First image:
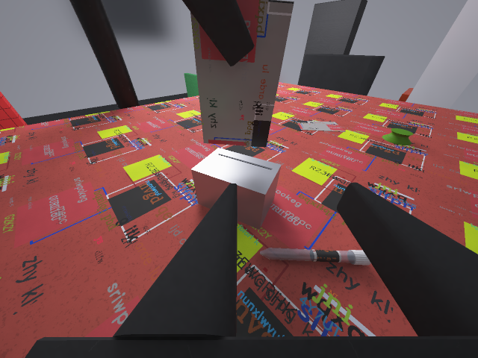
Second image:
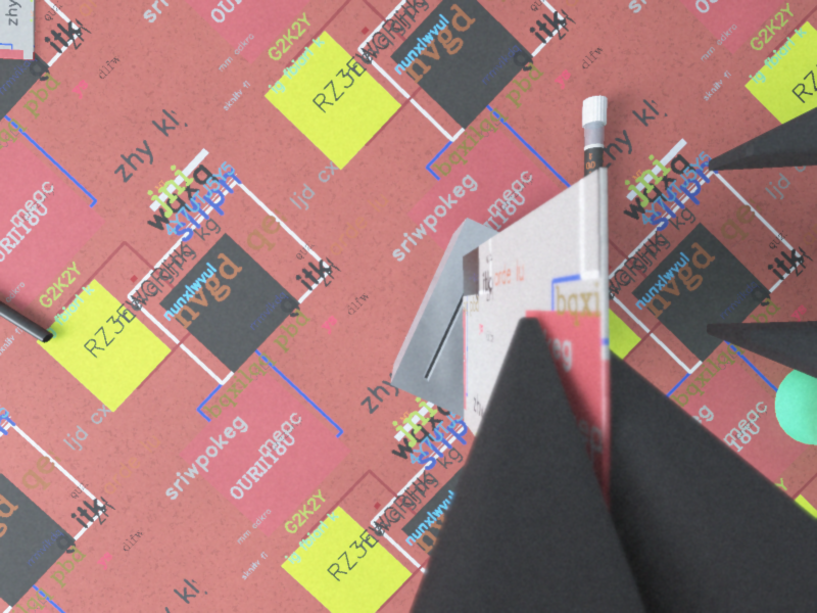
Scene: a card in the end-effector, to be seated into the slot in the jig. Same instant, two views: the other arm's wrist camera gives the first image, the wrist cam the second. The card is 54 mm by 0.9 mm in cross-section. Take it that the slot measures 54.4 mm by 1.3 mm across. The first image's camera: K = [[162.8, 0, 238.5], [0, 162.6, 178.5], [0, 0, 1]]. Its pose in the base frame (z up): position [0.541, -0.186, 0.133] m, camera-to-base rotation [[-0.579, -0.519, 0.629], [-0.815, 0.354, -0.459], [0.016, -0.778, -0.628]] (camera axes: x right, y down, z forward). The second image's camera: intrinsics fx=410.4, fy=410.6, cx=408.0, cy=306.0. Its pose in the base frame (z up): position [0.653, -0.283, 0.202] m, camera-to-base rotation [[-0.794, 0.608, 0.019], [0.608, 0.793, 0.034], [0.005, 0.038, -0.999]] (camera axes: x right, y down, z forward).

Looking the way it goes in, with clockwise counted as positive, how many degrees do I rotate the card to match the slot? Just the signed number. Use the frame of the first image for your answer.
+24.9
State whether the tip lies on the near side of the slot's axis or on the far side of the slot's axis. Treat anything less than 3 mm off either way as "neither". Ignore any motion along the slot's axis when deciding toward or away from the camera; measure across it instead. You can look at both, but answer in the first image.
neither
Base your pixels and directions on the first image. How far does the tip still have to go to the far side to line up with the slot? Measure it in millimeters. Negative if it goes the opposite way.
0.5
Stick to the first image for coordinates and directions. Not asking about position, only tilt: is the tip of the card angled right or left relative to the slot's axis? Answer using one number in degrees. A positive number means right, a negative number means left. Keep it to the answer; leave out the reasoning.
-2.3
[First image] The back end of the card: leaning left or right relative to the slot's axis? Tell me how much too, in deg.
2.3° right
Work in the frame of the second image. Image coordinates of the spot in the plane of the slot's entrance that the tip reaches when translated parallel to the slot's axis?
[458, 333]
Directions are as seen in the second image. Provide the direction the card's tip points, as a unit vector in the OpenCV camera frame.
[-0.06, 0.00, 1.00]
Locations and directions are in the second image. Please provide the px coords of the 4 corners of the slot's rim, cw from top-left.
[484, 246], [487, 248], [428, 376], [425, 375]
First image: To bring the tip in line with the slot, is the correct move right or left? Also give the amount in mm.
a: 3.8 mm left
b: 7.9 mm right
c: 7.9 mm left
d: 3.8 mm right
b
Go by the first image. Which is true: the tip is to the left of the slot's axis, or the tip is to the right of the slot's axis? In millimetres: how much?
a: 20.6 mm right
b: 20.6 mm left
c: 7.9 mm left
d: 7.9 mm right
c
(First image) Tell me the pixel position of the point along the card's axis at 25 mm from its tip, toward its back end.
[236, 116]
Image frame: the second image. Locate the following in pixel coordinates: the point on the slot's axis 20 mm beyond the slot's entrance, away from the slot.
[464, 315]
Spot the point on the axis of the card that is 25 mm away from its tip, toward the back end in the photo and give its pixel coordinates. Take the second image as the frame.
[483, 345]
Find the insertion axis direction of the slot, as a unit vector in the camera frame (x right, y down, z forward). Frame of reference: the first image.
[-0.02, 0.78, 0.63]
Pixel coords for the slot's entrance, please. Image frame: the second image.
[456, 312]
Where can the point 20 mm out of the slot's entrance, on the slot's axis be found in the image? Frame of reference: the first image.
[244, 141]
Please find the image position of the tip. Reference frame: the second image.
[464, 338]
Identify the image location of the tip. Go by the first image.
[235, 145]
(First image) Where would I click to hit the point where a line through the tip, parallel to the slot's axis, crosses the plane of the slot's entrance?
[235, 161]
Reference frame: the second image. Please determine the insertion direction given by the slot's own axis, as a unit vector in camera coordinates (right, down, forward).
[-0.01, -0.04, 1.00]
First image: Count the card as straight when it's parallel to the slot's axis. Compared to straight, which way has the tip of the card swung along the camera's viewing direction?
Away from the camera
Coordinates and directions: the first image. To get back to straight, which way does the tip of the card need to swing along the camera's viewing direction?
Toward the camera
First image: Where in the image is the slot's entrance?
[243, 161]
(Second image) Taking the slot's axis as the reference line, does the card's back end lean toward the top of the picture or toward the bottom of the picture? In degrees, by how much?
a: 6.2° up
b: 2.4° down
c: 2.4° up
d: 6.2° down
c
